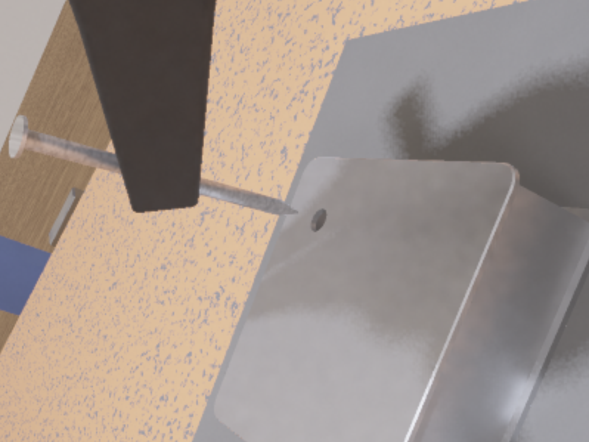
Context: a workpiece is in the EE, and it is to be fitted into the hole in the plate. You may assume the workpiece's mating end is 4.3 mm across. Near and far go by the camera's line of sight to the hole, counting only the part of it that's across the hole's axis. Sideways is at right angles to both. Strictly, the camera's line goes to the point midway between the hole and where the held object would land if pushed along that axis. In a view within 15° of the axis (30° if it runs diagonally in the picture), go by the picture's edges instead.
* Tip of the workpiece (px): (297, 212)
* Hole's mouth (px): (318, 220)
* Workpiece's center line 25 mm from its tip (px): (222, 192)
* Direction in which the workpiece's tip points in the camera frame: [0.86, 0.13, 0.49]
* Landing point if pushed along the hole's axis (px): (318, 221)
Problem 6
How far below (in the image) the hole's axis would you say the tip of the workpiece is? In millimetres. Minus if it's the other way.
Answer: 0
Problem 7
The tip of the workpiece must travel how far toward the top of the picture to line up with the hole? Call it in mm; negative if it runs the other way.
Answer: 0
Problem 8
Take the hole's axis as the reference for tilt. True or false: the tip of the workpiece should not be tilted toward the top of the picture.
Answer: True
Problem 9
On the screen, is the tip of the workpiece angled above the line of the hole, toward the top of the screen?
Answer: Yes
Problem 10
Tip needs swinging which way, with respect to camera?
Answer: Toward the camera.
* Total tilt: 10°
